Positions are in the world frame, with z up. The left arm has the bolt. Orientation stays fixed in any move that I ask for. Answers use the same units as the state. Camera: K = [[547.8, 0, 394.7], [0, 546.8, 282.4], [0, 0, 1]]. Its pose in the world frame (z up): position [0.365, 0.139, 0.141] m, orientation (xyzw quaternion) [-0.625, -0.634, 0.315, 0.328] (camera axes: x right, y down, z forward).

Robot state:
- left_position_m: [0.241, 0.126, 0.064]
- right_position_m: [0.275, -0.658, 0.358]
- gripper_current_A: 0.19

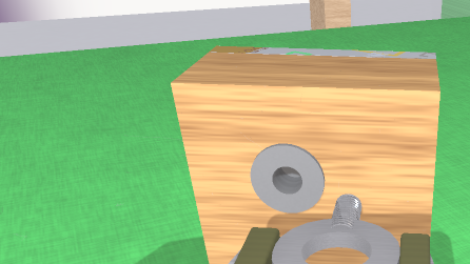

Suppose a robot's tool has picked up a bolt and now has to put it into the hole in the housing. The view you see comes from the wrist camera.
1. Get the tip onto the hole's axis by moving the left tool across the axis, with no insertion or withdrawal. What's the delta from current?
[0.000, -0.019, 0.004]
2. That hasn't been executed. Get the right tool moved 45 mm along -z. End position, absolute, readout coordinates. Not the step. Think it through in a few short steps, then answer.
Now at [0.275, -0.658, 0.358]
Move by [0.000, 0.000, -0.045]
x: 0.275 + 0.000 = 0.275
y: -0.658 + 0.000 = -0.658
z: 0.358 - 0.045 = 0.313
Final answer: [0.275, -0.658, 0.313]
